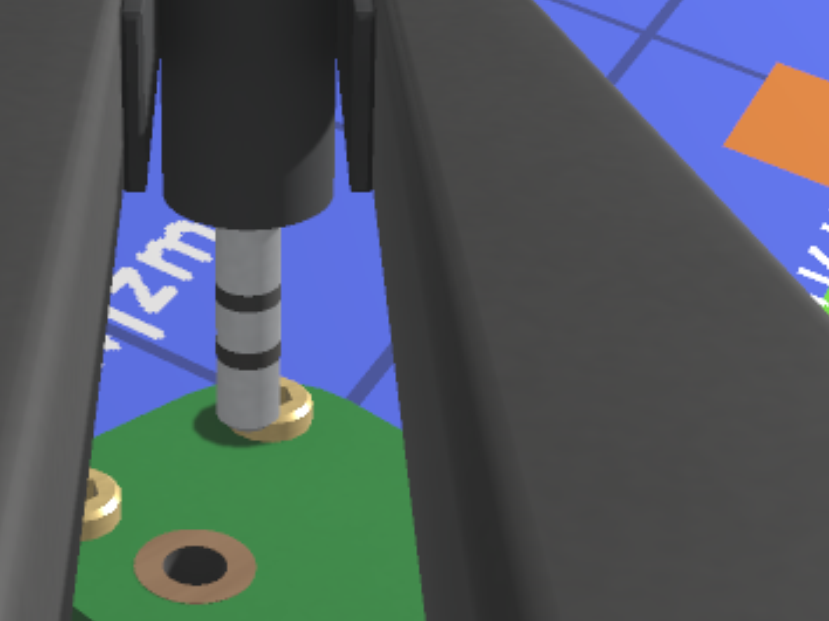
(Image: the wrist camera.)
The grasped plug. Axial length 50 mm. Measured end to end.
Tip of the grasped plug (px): [248, 419]
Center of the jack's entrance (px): [195, 566]
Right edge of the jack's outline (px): [227, 567]
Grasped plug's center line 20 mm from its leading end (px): [248, 86]
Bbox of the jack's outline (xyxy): [162, 546, 227, 586]
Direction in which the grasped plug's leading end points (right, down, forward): [0.00, 0.93, 0.37]
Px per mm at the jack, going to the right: 17.6
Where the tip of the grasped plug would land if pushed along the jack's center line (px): [242, 567]
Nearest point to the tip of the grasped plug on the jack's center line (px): [199, 418]
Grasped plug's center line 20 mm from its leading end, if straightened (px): [262, 86]

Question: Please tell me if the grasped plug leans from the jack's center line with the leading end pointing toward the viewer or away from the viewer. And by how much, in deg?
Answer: 0°

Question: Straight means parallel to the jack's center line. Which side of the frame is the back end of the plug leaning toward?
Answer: Left

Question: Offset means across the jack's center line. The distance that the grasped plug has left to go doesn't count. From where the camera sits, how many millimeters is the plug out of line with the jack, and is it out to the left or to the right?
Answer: 2.7 mm, to the right

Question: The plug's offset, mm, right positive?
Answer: 2.7 mm
